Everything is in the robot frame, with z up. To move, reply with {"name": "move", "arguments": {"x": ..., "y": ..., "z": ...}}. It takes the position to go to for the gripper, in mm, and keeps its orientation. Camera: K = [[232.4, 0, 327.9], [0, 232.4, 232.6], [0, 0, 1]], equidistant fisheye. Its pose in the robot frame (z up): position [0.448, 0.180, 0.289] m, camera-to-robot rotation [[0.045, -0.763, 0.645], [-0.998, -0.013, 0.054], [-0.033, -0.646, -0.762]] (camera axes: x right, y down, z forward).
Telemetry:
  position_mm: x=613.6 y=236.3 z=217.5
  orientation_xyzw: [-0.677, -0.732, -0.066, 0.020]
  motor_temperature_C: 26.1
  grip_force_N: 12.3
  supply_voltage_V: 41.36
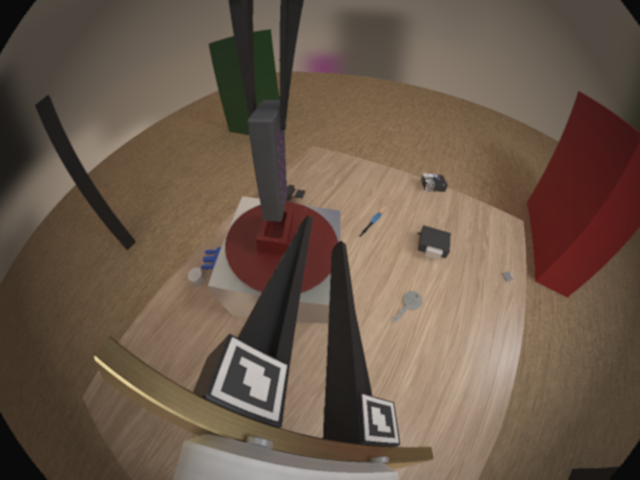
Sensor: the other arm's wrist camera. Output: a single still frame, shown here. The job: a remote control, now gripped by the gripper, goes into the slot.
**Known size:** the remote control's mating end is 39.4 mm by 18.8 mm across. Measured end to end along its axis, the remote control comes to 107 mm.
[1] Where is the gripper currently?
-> x=613.6 y=236.3 z=217.5
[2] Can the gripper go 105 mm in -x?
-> {"name": "move", "arguments": {"x": 508.6, "y": 236.3, "z": 217.5}}
